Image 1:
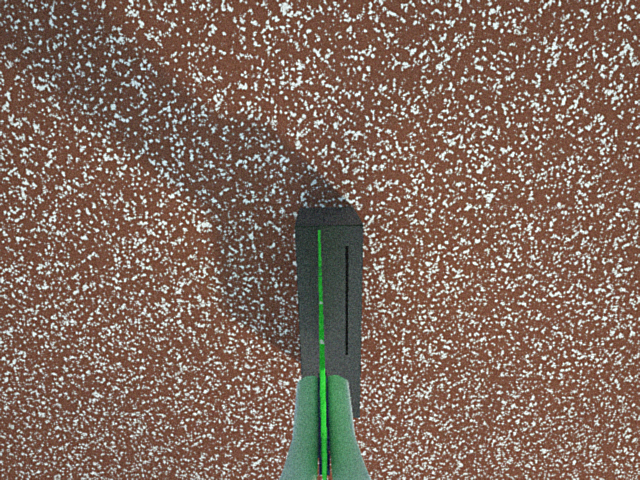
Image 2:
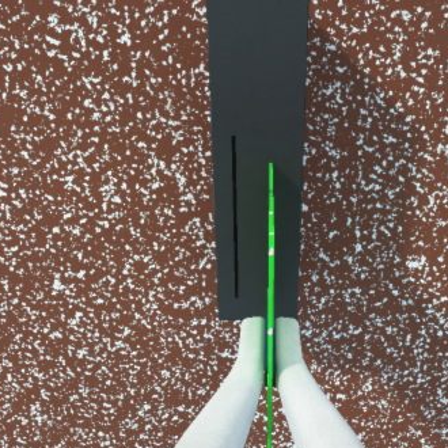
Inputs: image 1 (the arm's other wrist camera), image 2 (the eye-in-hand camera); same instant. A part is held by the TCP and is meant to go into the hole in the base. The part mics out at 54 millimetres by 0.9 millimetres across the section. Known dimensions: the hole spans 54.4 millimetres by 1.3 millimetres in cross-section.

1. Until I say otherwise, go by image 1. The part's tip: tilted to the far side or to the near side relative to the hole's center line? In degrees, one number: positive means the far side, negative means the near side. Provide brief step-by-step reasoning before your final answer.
Tip at [320, 288]
50 mm back along its center line: [322, 363]
If it were straight, that would be at [322, 363]
The difference has a component of 0.0 px to the near side
At about 2.9 px/mm, that's 0.0 / 2.9 = 0.0 mm
Its back end leans asin(0.0 / 50) = 0° that way
So: 0
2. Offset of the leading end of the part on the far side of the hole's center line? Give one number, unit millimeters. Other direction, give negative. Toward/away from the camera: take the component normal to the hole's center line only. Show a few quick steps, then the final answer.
Image 1: tip at [320, 288], hole at [346, 303]
Image 2: tip at [270, 245], hole at [235, 222]
Let g be the gap along the axis, d the offset away from image 1's camera, and s the offset to the right in image 1
s ≈ -10.9 mm
In image 1 it looks -8.2 mm out along the axis: 0.48 g + 0.88 d + 0.07 s = -8.2
In image 2 it looks 4.4 mm out along the axis: 0.27 g - 0.91 d + 0.32 s = 4.4
Solving: g = 0.3 mm, d = -8.6 mm
So: -8.6
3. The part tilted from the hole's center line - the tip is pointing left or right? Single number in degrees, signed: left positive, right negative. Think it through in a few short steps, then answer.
Tip at [320, 288]
50 mm back along its center line: [322, 363]
If it were straight, that would be at [322, 363]
The difference has a component of 0.3 px left
At about 3.42 px/mm, that's 0.3 / 3.42 = 0.1 mm
Its back end leans asin(0.1 / 50) = 0° that way
So: 0
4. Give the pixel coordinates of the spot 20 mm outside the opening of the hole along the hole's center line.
[351, 328]
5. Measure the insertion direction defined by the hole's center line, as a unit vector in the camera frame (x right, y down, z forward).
[-0.01, -0.29, 0.96]
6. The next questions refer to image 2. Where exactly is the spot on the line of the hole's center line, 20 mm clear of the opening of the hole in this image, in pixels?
[231, 240]
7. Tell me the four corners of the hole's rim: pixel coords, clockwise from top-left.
[231, 139], [235, 139], [238, 295], [235, 295]
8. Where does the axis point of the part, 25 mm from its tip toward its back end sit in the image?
[270, 271]
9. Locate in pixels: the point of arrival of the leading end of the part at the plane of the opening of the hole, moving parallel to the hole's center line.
[270, 245]
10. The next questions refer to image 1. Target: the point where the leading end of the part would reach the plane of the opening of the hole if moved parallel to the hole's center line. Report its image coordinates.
[320, 288]
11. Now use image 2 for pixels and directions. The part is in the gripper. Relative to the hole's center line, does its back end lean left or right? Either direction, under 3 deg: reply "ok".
ok
